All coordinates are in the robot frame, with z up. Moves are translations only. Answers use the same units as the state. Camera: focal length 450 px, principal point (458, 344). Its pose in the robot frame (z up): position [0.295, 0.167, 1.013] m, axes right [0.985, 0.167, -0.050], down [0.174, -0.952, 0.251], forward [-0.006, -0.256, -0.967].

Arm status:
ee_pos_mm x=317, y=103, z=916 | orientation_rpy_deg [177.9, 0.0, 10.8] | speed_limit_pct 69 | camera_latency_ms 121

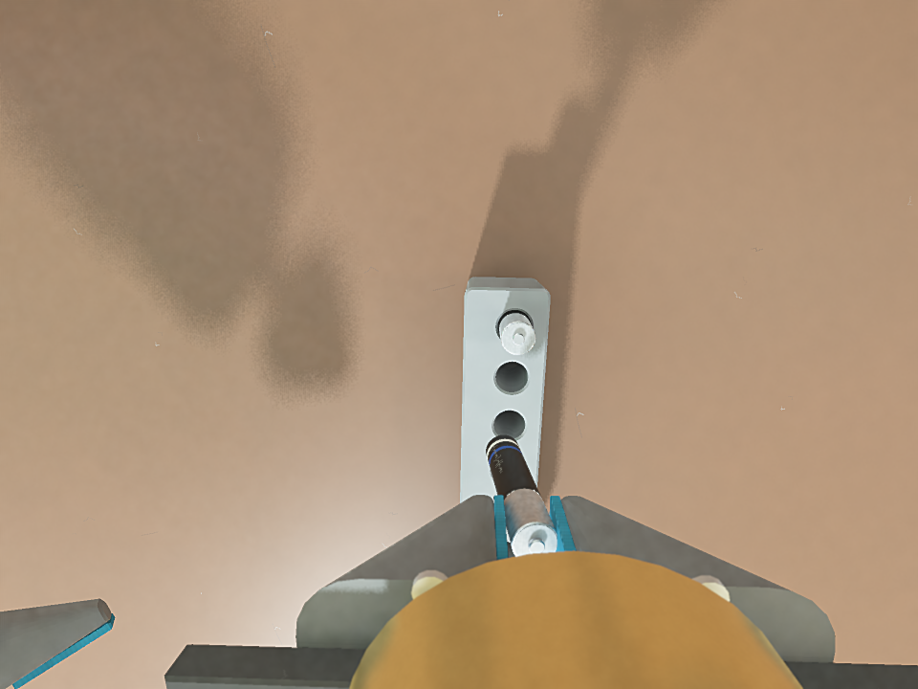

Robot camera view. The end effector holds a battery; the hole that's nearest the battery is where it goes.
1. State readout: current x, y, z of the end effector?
x=317, y=103, z=916

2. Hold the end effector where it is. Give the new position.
x=317, y=103, z=916

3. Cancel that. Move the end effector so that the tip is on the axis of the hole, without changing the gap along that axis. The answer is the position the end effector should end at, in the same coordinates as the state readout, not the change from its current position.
x=321, y=102, z=916
